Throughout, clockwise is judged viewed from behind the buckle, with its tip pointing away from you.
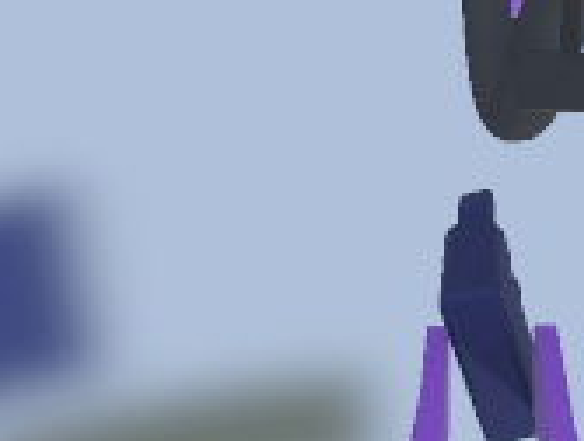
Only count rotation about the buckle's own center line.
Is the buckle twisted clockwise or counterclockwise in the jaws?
Counterclockwise

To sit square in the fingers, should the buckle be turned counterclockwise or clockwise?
Clockwise
